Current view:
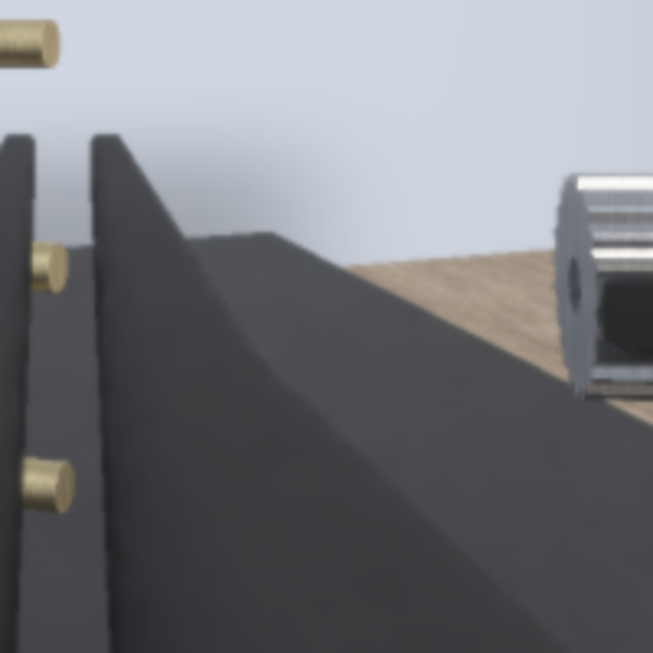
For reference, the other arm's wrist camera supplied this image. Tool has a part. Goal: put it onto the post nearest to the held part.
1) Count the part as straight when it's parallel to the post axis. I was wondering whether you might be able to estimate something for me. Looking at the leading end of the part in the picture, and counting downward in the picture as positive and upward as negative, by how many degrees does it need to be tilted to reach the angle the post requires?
-3°
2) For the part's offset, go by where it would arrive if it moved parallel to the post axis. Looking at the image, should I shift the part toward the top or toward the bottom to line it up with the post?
Shift it toward the bottom of the image.
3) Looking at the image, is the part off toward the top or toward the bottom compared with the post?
It's off toward the top of the image.
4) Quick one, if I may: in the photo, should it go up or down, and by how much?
Down, 1.3 mm
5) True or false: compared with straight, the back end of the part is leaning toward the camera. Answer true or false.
false
